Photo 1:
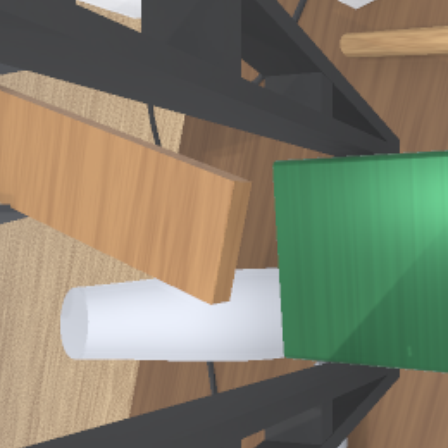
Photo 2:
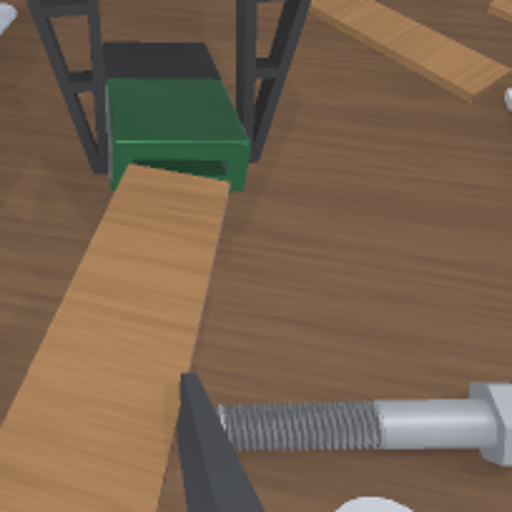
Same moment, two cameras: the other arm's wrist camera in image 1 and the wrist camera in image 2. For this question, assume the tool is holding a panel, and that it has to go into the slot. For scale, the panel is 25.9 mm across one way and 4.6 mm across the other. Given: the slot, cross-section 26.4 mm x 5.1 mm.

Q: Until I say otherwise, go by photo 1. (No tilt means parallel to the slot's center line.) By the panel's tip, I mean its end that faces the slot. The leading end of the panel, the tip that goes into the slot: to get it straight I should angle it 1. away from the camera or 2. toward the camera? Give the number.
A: 2
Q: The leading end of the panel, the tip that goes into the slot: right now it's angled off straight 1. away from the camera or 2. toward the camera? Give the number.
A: 1
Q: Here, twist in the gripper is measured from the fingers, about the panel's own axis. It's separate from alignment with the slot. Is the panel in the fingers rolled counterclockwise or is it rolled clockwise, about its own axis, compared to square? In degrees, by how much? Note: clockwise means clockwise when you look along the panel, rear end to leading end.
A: 0 degrees
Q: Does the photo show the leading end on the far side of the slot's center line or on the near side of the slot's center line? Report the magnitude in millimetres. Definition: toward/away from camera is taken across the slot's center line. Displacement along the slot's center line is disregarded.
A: near side, 6 mm
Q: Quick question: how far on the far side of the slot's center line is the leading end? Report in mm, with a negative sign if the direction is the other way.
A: -6
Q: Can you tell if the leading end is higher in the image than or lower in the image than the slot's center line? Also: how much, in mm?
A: higher, 3 mm
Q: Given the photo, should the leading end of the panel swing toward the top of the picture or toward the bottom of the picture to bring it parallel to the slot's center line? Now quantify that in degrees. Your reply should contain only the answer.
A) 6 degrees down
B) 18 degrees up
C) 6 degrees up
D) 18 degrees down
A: B
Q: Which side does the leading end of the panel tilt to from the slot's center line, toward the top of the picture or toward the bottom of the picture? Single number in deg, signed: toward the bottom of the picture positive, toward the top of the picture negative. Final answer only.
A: +18
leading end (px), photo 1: [232, 243]
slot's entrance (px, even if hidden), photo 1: [307, 257]
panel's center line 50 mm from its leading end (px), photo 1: [71, 174]
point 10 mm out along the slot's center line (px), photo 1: [269, 256]
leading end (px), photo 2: [177, 180]
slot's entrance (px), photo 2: [180, 167]
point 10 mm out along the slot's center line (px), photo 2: [185, 188]
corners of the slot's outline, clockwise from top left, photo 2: [133, 159], [228, 160], [226, 175], [131, 175]
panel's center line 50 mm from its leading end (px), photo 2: [129, 317]
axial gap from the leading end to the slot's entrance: 14 mm
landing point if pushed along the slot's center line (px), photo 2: [170, 150]
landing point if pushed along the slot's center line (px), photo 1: [287, 244]
